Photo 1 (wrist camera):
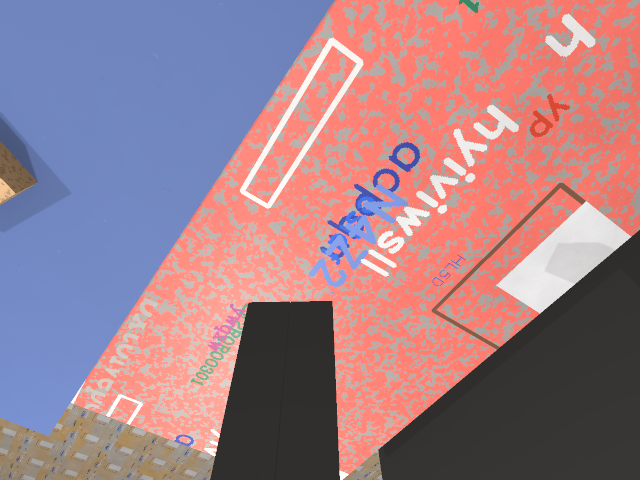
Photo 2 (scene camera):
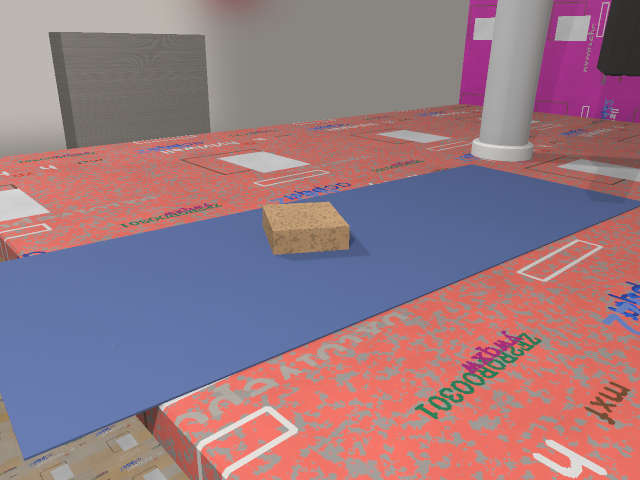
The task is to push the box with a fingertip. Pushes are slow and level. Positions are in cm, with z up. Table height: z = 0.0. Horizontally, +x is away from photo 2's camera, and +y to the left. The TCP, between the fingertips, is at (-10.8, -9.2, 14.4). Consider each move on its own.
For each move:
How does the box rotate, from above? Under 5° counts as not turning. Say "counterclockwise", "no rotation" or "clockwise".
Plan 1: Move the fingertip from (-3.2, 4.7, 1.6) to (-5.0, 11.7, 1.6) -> clockwise
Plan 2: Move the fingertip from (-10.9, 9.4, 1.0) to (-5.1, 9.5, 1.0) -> counterclockwise
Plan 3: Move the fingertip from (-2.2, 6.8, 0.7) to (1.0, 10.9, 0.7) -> counterclockwise
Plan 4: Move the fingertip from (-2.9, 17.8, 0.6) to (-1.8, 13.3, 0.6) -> clockwise
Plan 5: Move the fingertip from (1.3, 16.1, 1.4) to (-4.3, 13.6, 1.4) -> counterclockwise
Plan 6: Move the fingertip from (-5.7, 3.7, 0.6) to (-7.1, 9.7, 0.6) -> clockwise
